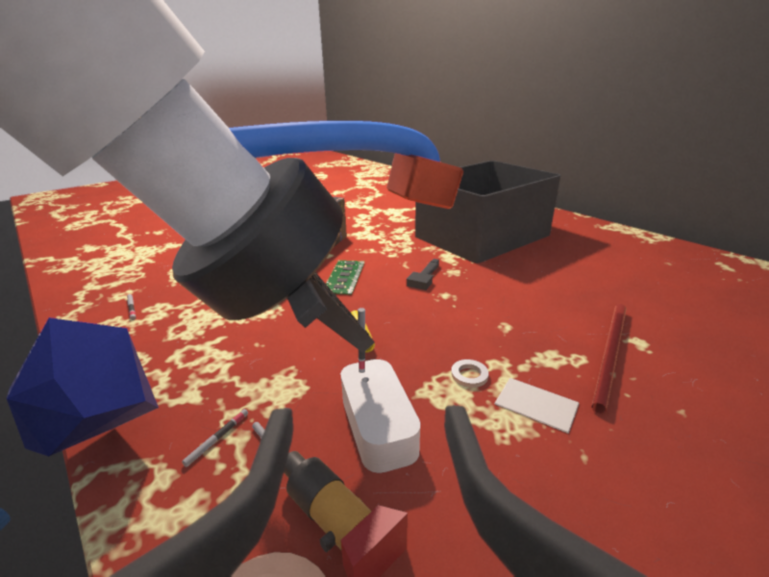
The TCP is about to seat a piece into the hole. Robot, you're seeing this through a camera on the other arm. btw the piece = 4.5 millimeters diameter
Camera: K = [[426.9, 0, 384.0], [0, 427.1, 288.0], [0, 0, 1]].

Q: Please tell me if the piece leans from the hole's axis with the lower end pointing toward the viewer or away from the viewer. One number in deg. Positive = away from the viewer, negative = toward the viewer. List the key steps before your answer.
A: Lower end at [361, 371]
30 mm back along its center line: [361, 333]
If it were straight, that would be at [360, 333]
The difference has a component of 0.7 px toward the viewer
At about 0.92 px/mm, that's 0.7 / 0.92 = 0.8 mm
Its tail end leans asin(0.8 / 30) = 2° that way, so its lower end points away from the viewer
=> 2
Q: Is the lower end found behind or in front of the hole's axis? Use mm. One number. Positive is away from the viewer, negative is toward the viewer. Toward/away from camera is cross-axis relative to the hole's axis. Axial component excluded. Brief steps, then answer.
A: Lower end at [361, 371], hole at [365, 379]
Gap along the axis ≈ 4.7 mm
Pushed straight in, it lands at [362, 376]
Its miss has a component of 2.7 px away from the viewer
Scale that way ≈ 1.01 px/mm
Offset = 2.7 / 1.01 = 2.7 mm
=> 2.7
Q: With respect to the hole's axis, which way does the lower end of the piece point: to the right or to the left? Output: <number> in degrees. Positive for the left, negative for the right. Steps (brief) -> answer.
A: Lower end at [361, 371]
30 mm back along its center line: [361, 333]
If it were straight, that would be at [360, 333]
The difference has a component of 1.5 px to the right
At about 1.62 px/mm, that's 1.5 / 1.62 = 0.9 mm
Its tail end leans asin(0.9 / 30) = 2° that way, so its lower end points to the left
=> 2
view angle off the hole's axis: 50°
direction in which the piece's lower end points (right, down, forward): [-0.02, 0.87, 0.50]
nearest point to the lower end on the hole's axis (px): [365, 373]
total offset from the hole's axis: 3.4 mm
